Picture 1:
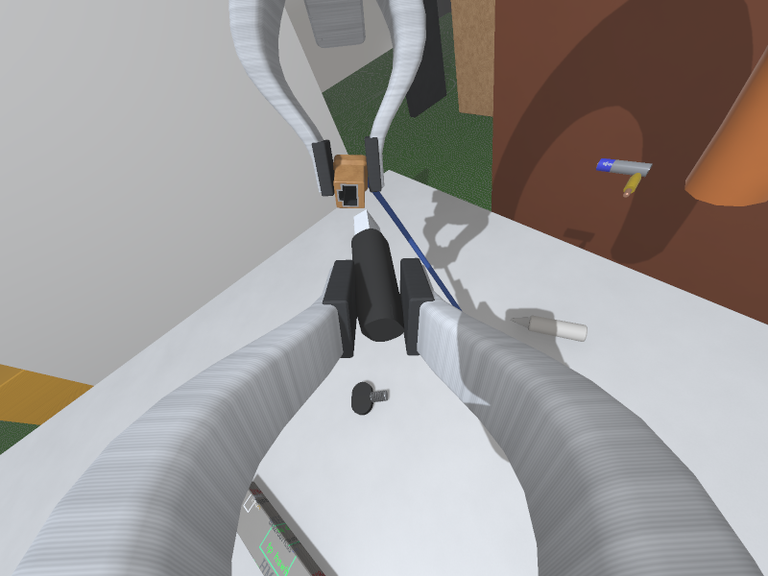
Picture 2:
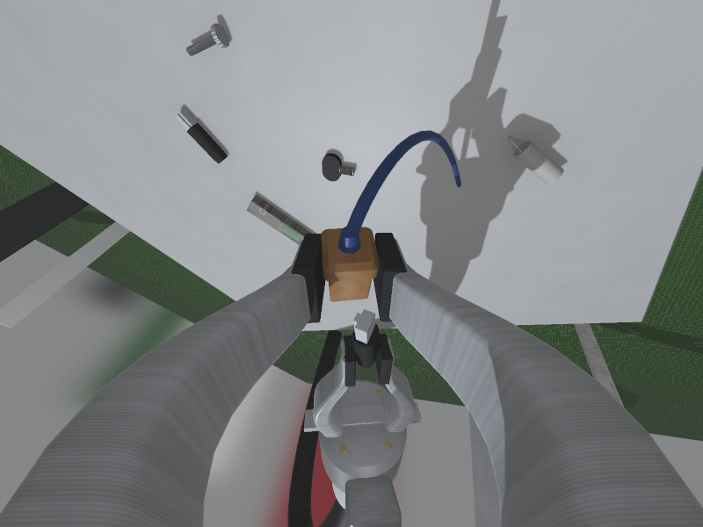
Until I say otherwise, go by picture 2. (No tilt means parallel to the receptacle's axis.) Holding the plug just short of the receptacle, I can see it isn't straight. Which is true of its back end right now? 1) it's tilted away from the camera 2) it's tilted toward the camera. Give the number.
2
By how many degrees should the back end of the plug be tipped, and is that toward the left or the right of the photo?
6°, toward the left.
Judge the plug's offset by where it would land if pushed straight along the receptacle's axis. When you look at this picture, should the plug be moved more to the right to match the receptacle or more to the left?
left
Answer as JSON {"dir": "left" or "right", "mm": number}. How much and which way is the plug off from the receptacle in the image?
{"dir": "right", "mm": 10.3}
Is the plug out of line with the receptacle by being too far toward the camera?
Yes
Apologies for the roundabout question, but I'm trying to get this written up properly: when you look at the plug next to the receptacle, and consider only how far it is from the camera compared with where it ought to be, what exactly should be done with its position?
Move it farther from the camera
